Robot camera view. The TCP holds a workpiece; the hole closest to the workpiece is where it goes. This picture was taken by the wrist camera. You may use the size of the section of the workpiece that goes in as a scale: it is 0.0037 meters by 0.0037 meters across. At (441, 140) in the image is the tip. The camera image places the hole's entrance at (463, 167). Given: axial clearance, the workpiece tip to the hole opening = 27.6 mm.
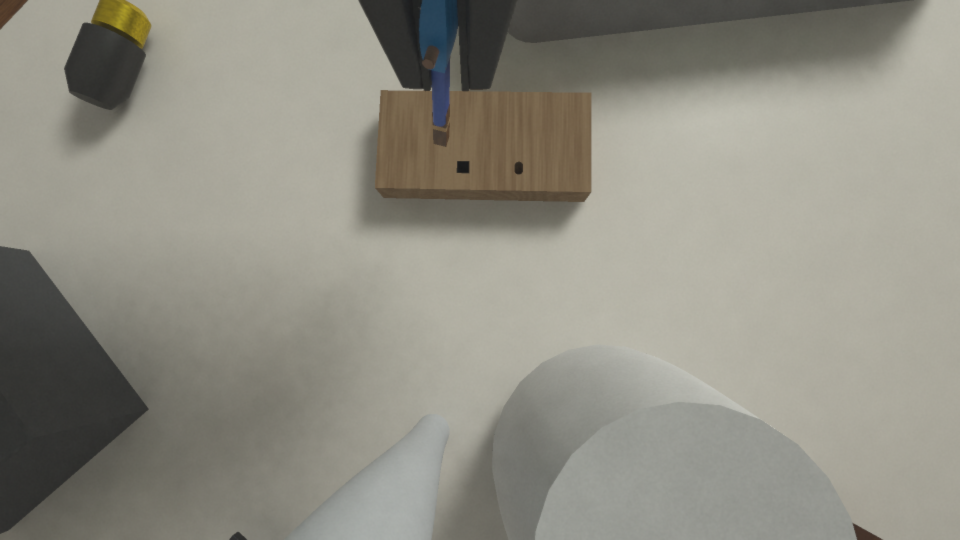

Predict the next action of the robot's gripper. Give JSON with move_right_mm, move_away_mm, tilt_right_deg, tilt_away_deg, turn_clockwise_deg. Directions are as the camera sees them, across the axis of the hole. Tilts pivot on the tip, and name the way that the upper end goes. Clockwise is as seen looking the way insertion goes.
{"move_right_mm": 4.6, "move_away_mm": 1.1, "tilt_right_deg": -8, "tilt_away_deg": -8, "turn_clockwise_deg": -12}
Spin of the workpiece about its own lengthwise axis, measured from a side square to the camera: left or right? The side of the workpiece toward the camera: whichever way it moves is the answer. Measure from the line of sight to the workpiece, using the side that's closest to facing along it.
Left
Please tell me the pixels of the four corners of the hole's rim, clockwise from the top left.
(457, 161), (469, 161), (469, 173), (456, 172)
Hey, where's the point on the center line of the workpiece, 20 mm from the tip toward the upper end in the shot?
(441, 93)
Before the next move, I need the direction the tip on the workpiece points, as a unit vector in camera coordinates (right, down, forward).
[-0.08, 0.29, 0.96]
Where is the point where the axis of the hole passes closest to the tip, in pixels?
(456, 132)
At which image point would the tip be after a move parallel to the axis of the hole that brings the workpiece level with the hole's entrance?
(450, 173)
